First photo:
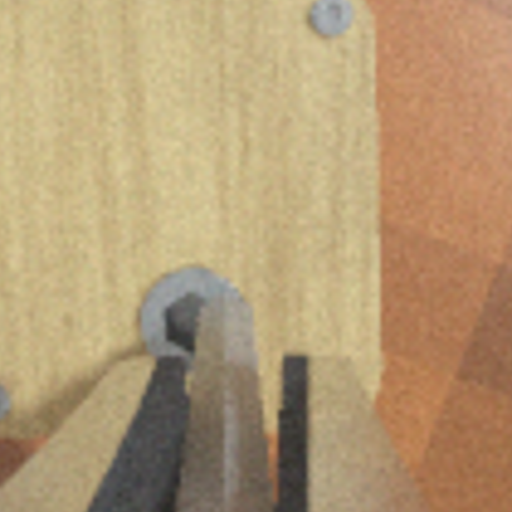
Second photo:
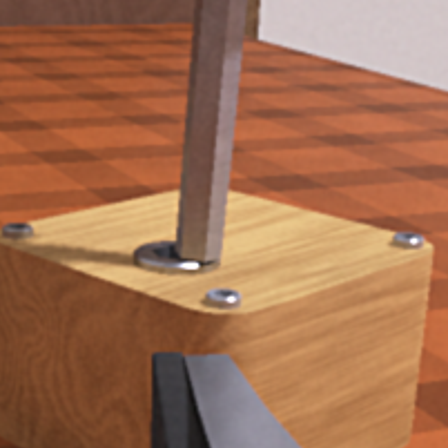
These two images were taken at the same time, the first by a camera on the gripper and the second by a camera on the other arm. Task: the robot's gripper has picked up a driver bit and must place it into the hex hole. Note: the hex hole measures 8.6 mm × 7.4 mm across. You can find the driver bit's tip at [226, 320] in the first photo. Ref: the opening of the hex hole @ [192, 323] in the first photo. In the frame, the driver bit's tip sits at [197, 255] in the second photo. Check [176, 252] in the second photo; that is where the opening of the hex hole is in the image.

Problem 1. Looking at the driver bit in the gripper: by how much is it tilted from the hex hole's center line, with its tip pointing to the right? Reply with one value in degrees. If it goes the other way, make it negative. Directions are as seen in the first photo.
-4
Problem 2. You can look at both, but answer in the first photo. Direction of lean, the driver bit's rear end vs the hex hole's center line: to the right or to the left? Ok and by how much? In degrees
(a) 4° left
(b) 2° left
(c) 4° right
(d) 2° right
c
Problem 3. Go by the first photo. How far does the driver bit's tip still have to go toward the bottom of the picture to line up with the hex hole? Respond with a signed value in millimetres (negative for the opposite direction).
0.3
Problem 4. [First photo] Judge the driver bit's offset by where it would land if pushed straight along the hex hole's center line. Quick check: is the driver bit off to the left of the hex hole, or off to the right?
It's off to the right.
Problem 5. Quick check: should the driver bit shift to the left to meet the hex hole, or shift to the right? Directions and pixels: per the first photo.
It should shift to the left.
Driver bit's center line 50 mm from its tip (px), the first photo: [226, 446]
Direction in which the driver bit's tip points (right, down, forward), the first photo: [-0.14, -0.26, 0.96]
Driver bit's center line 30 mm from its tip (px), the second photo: [214, 71]
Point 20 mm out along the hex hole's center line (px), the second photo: [181, 131]
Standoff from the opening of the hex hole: 0.4 mm
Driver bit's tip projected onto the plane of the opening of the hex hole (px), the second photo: [197, 258]
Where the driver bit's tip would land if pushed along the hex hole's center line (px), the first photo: [226, 320]
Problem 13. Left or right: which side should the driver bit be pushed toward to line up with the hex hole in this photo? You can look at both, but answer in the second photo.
left
